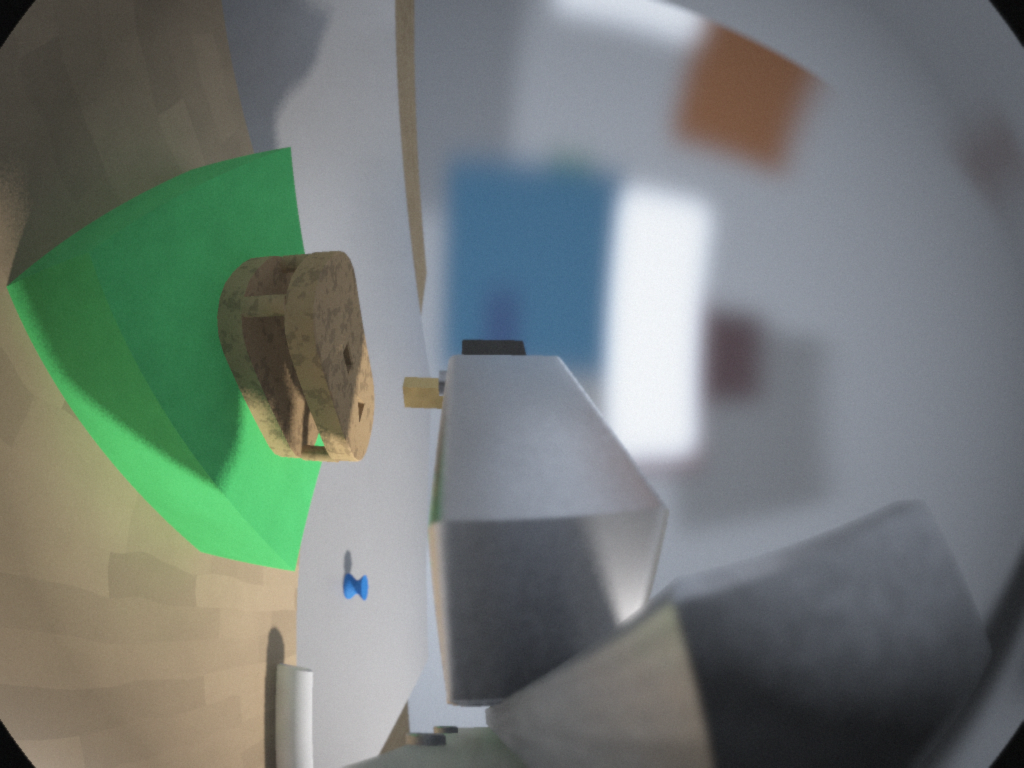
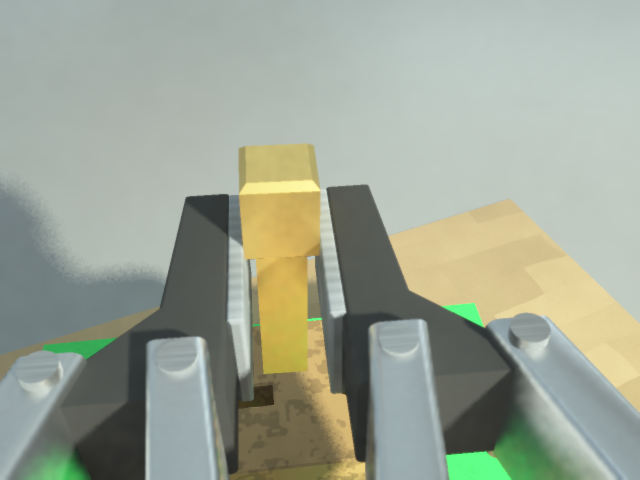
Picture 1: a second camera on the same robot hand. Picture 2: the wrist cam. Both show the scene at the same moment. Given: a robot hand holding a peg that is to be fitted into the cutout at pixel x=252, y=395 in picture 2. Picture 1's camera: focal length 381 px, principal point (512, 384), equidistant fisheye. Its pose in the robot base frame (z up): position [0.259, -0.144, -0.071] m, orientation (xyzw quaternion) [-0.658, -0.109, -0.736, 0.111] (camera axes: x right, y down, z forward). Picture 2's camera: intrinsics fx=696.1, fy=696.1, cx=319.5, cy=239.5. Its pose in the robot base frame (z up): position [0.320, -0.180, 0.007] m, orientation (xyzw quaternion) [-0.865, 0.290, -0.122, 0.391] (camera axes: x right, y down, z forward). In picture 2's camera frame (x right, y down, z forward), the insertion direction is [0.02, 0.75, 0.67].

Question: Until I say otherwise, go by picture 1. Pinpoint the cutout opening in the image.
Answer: (348, 359)

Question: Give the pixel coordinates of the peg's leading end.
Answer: (404, 392)

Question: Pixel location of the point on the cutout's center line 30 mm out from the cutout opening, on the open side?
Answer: (453, 360)

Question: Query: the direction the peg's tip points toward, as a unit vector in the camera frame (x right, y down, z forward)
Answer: [-0.99, -0.04, -0.13]

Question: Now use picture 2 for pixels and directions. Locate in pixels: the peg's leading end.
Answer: (284, 362)

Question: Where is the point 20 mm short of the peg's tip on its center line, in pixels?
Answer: (282, 281)

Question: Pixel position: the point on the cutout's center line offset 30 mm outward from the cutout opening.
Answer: (238, 287)

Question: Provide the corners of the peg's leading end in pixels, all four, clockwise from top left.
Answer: (262, 354), (305, 351), (307, 371), (263, 373)

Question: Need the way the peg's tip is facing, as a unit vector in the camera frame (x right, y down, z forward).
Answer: [-0.01, 0.75, 0.66]

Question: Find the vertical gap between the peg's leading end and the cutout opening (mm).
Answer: 16.6

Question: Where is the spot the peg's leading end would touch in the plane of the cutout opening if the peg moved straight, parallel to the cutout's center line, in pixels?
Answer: (289, 417)

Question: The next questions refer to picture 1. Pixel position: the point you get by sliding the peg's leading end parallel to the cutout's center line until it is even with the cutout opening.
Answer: (348, 391)

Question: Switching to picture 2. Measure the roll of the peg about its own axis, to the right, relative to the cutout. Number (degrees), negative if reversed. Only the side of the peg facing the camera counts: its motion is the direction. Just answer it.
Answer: -2

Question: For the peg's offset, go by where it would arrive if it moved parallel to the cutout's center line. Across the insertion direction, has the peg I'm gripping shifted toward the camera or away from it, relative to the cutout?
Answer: It has shifted toward the camera.

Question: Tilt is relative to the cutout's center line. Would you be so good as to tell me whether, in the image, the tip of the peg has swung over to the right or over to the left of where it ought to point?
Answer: It has swung 2° over to the left.

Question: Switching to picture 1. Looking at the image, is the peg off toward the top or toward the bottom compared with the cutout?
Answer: It's off toward the bottom of the image.

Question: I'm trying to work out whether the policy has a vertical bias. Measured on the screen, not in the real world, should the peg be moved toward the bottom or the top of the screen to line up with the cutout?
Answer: Top
